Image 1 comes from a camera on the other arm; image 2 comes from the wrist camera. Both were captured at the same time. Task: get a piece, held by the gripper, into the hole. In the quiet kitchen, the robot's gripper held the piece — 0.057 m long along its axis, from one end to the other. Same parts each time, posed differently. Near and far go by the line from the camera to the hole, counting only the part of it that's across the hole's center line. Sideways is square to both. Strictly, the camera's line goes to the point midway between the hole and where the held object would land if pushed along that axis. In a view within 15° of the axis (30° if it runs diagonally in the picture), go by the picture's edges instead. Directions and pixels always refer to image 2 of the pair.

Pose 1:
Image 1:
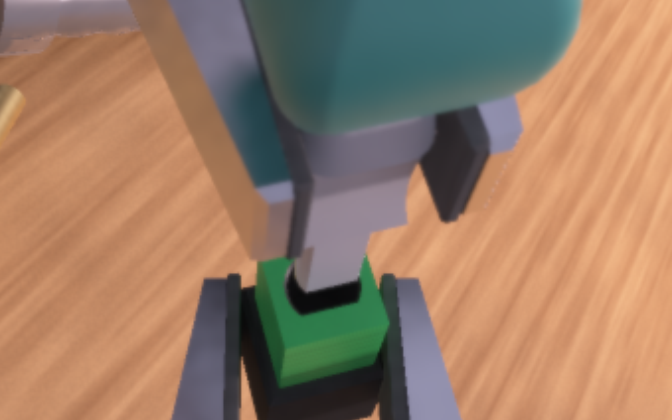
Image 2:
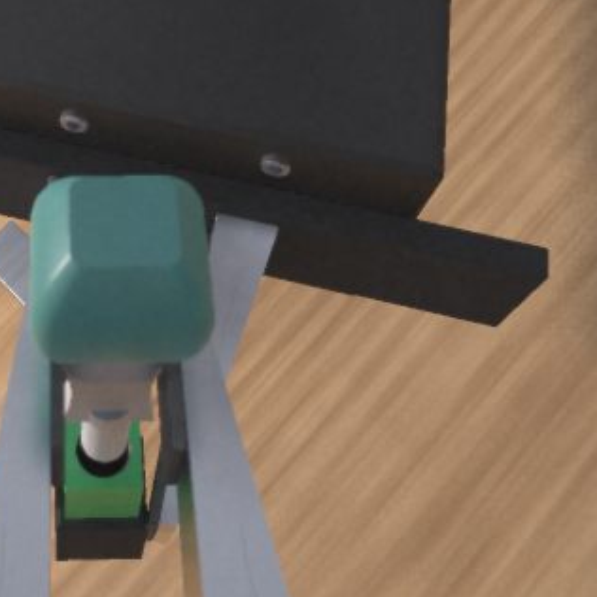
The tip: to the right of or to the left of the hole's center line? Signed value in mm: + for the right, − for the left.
0.0

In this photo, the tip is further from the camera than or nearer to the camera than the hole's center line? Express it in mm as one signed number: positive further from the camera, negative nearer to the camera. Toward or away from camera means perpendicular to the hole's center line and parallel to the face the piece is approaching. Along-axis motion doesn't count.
0.0

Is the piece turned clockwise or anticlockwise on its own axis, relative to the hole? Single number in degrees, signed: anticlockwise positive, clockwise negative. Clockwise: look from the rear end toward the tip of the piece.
0.0
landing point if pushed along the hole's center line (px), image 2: (103, 449)

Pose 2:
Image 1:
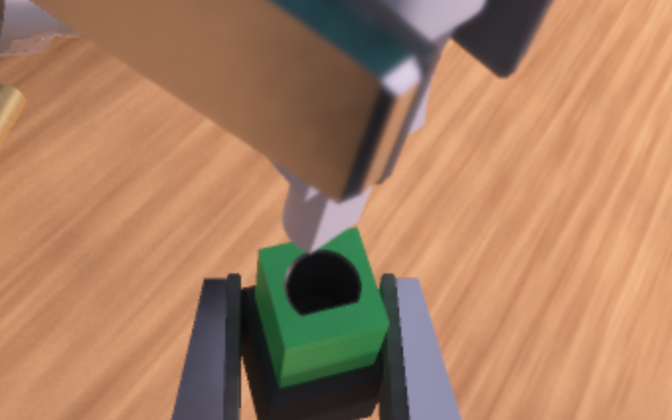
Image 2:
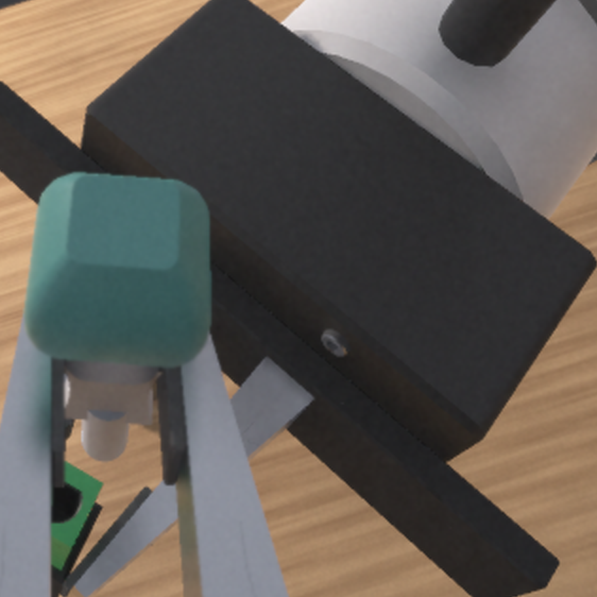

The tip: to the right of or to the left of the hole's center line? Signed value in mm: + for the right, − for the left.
3.3

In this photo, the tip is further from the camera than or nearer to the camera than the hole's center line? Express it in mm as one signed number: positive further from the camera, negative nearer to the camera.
2.4

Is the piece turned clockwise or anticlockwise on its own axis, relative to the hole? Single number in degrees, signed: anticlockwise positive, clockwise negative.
23.3
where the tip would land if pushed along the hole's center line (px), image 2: (82, 490)

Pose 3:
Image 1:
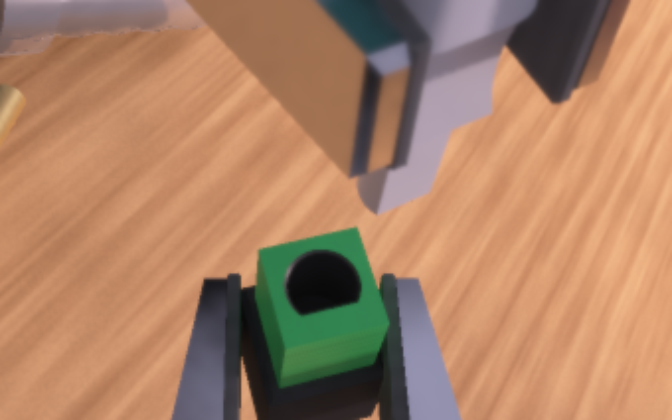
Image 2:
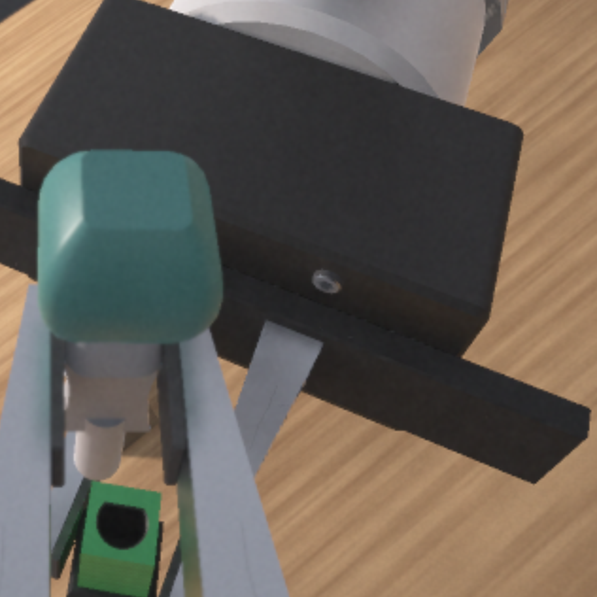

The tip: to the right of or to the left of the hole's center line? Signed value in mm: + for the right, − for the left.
-4.7

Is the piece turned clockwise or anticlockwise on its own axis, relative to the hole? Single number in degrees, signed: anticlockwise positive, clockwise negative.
10.4
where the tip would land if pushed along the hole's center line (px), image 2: (90, 517)
